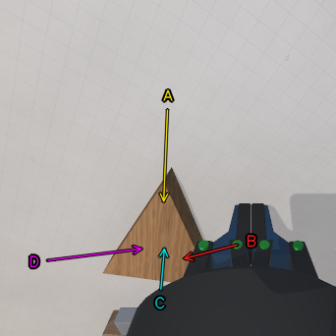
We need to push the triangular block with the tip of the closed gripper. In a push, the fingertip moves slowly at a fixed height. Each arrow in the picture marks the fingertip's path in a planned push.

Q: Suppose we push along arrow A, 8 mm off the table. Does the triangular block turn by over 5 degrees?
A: No
